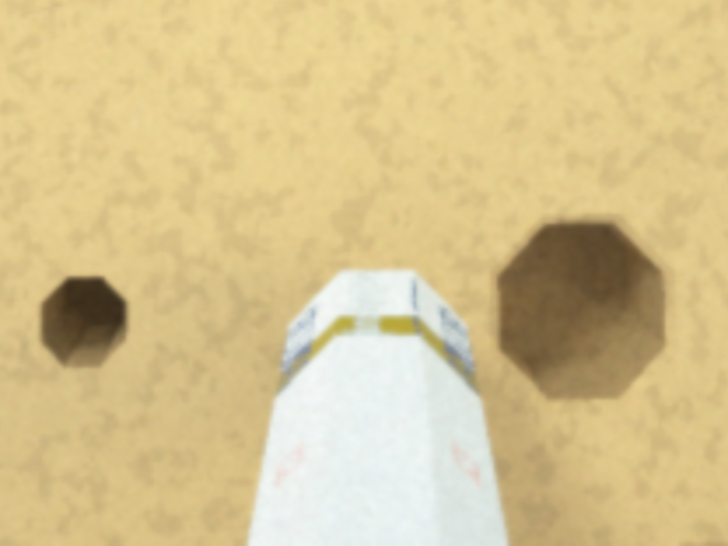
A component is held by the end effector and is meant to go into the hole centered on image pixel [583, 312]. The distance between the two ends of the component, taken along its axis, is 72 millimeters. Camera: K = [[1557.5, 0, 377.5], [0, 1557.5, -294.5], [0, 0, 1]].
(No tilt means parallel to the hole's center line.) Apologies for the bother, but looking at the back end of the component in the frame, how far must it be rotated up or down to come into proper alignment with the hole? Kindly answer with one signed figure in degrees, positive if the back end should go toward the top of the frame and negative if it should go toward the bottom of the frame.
+5°

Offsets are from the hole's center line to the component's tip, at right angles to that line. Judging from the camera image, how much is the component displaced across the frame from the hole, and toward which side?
19.2 mm toward the left

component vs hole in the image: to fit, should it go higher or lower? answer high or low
high

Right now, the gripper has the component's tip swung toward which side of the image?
Right

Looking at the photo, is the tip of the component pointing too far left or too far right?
It's pointing too far right.

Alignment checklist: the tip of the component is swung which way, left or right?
right
